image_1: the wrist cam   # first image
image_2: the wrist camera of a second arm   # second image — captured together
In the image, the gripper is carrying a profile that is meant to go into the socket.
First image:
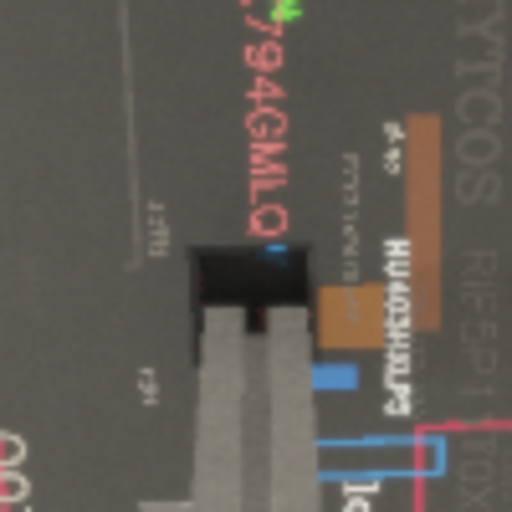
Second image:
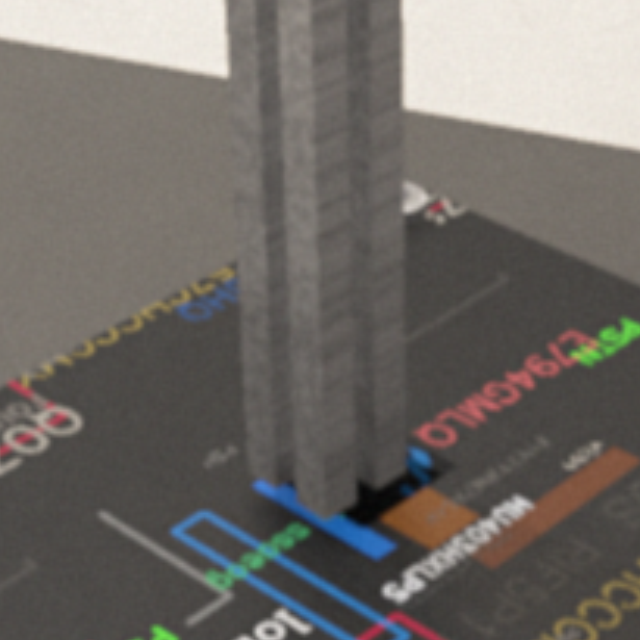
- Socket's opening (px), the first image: (254, 309)
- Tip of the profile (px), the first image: (256, 357)
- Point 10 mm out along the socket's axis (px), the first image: (254, 339)
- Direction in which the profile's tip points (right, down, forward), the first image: [0.00, -0.49, 0.87]
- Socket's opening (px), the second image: (360, 468)
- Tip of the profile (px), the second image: (326, 471)
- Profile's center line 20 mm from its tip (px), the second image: (321, 283)
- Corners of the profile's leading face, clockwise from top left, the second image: (248, 472), (328, 425), (405, 471), (325, 520)
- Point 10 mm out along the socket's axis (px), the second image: (358, 378)
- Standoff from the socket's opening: 2 mm
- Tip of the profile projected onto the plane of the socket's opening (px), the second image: (327, 489)
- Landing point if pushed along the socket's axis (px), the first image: (256, 351)
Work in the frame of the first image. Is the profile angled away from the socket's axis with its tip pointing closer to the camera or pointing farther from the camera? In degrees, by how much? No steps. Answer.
0.0 deg
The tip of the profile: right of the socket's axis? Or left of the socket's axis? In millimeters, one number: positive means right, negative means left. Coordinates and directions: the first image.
0
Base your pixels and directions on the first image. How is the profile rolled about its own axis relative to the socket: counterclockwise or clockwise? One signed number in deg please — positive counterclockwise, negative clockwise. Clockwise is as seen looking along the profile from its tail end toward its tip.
-1.9
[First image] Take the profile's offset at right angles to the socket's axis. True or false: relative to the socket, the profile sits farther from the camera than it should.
True
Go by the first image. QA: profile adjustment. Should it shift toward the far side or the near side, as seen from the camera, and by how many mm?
Near side, 4 mm
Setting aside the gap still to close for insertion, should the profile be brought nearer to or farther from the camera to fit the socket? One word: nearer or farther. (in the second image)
farther
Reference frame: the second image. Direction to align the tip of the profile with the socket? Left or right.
Right
